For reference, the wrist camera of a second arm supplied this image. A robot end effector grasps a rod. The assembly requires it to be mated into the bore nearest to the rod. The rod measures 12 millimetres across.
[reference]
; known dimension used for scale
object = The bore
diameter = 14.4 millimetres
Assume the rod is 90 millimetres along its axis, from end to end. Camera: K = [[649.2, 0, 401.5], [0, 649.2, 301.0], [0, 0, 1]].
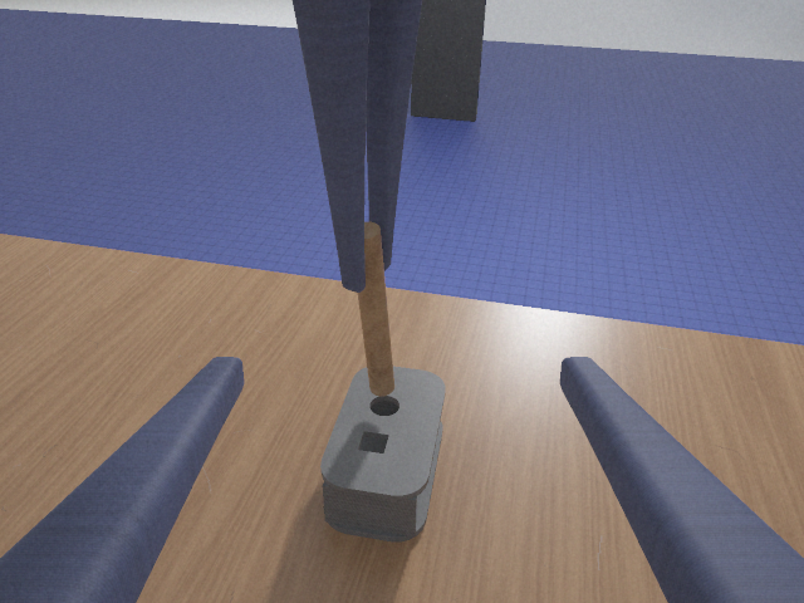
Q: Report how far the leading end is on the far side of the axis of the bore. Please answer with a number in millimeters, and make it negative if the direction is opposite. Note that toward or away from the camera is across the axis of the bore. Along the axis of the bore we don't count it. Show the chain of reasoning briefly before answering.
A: Leading end at [382, 386], bore at [384, 405]
Gap along the axis ≈ 9.1 mm
Pushed straight in, it lands at [382, 401]
Its miss has a component of 4.5 px farther from the camera
Scale that way ≈ 1.41 px/mm
Offset = 4.5 / 1.41 = 3.2 mm
Answer: 3.2

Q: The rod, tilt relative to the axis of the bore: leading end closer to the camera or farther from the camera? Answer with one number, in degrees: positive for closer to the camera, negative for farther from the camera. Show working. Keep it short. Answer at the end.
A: If it were straight, the rod would be seen about 49° from end-on
It's seen about 43° from end-on
Its rear end leans 49 - 43 = 6° closer to the camera, so its leading end points farther from the camera
Answer: -6

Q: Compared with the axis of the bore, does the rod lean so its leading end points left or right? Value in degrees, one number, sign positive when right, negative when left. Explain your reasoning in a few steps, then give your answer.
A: Leading end at [382, 386]
50 mm back along its center line: [373, 307]
If it were straight, that would be at [382, 298]
The difference has a component of 8.7 px left
At about 2.33 px/mm, that's 8.7 / 2.33 = 3.7 mm
Its rear end leans asin(3.7 / 50) = 4° that way, so its leading end points right
Answer: 4
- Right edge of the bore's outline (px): [399, 405]
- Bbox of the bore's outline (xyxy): [369, 395, 399, 416]
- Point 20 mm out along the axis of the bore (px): [384, 373]
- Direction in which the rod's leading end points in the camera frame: [0.06, 0.76, 0.65]
